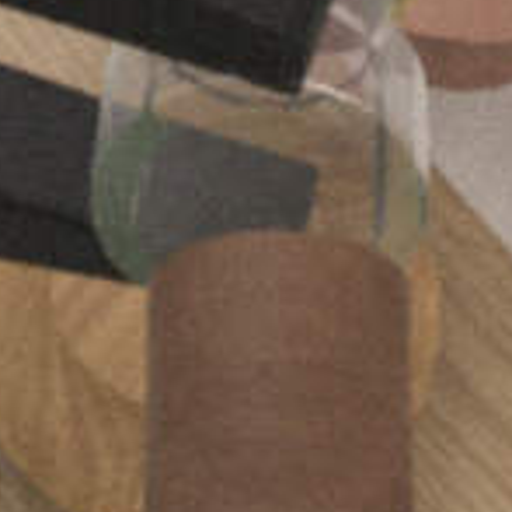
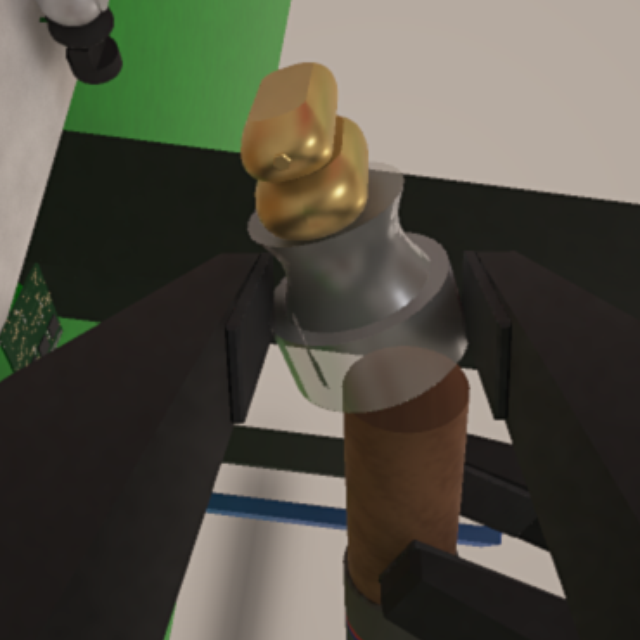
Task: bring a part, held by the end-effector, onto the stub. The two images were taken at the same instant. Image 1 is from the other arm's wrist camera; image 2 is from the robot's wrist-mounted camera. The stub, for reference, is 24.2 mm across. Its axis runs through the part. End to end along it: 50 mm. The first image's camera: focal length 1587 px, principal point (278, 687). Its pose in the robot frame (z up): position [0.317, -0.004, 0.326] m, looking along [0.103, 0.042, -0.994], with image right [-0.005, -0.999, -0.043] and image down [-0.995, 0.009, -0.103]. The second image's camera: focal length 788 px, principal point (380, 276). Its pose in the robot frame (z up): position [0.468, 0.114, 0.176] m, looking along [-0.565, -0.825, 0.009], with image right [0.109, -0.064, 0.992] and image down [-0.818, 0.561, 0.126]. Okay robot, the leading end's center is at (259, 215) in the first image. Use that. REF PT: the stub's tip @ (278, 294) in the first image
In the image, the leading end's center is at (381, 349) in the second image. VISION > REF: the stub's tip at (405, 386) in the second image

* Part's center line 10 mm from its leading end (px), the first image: (263, 142)
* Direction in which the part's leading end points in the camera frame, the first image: [-0.03, 0.87, -0.49]
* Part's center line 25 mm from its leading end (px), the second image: (336, 233)
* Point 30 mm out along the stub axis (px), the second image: (409, 253)
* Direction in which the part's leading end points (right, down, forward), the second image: [0.29, 0.81, 0.51]
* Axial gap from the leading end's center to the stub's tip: 10 mm
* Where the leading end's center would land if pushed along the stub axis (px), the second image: (381, 392)
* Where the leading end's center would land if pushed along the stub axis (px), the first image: (259, 317)
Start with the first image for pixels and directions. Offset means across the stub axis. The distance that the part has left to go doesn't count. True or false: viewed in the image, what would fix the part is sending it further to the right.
True
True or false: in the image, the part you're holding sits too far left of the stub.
True
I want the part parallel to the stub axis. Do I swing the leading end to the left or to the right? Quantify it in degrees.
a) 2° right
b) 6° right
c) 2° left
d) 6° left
a
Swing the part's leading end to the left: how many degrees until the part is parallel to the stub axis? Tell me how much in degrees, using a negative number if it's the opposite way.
-2
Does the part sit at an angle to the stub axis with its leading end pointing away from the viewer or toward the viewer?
Toward
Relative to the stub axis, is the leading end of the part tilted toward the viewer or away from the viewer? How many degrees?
17° toward
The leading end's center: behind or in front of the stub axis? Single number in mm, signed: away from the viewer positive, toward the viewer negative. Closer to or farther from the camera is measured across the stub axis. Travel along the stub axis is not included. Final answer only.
5
